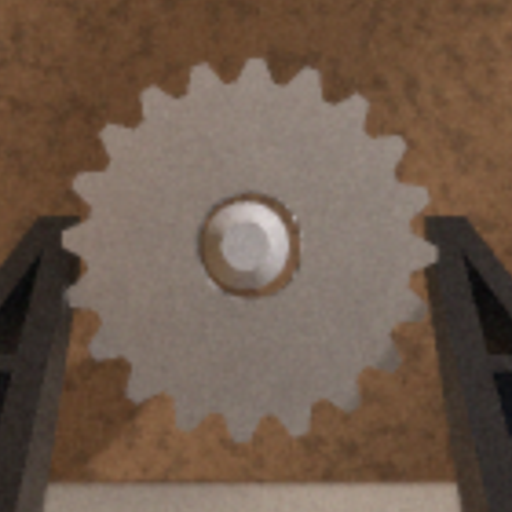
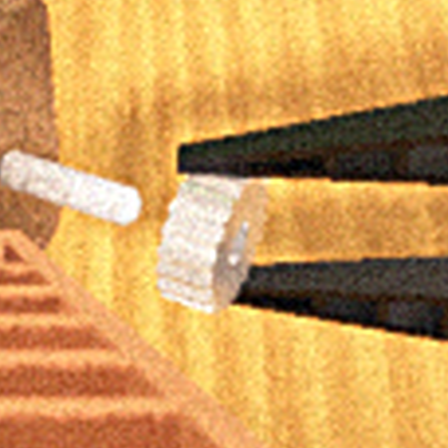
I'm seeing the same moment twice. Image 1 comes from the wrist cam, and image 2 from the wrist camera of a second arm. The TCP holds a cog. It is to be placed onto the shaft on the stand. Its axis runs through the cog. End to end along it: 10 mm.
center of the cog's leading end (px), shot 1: (250, 245)
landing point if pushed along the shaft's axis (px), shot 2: (136, 208)
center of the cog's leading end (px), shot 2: (188, 225)
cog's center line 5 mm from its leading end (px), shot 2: (214, 233)

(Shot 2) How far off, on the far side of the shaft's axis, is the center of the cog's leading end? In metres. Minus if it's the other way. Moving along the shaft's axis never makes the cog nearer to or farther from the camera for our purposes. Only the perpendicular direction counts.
-0.0003
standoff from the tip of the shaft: 0.0102 m
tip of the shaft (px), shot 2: (136, 209)
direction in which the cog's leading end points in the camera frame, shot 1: [0.01, 0.22, 0.98]
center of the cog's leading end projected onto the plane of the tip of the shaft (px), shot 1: (250, 245)
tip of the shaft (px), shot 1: (245, 245)

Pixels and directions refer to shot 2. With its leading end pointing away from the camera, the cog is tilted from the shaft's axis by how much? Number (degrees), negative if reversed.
0
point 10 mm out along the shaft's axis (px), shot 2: (187, 226)
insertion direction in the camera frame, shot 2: [-0.88, -0.31, 0.37]
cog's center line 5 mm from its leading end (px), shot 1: (249, 246)

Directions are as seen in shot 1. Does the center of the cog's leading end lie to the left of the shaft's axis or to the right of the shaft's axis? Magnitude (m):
0.0004 m right
